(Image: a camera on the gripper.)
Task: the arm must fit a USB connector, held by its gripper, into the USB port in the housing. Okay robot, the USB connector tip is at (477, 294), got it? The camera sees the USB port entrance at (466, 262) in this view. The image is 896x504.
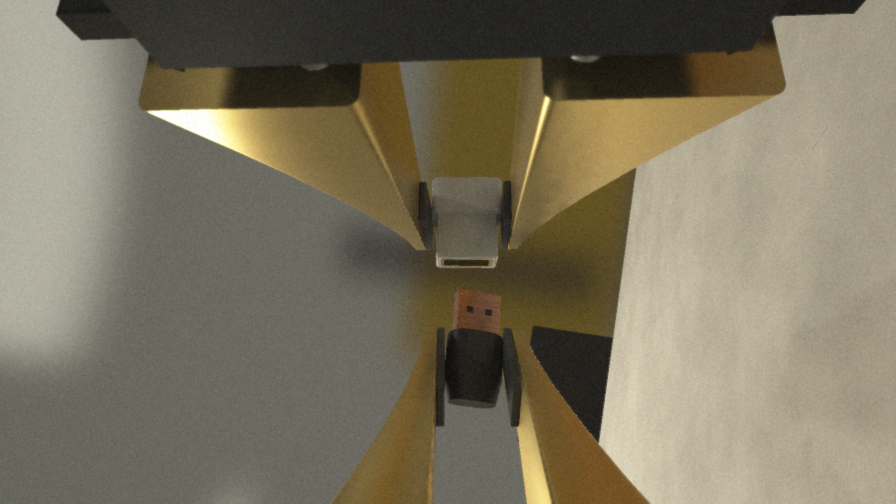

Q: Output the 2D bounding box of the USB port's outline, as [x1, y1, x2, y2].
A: [444, 259, 489, 265]
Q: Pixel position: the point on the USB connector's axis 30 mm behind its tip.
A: (471, 403)
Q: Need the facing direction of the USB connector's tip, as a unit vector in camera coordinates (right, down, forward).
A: [0.08, -0.89, 0.45]
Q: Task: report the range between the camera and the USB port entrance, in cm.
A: 15.5 cm
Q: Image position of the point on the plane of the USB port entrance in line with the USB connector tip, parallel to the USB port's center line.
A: (477, 263)
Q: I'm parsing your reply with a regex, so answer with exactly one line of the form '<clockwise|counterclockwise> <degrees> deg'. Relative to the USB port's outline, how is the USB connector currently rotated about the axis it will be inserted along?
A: clockwise 15 deg
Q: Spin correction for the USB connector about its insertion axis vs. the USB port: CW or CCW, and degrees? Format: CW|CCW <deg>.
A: CCW 15
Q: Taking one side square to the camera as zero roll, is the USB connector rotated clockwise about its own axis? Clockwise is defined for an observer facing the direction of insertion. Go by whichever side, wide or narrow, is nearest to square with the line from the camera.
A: Yes
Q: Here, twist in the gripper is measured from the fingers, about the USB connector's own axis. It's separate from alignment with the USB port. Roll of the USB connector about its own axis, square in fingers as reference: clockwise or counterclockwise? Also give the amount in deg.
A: Clockwise, 16°
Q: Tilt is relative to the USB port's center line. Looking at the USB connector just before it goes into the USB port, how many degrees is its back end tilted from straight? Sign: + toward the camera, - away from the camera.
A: +7°
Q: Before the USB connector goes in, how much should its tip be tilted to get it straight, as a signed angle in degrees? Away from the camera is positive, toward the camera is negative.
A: -7°
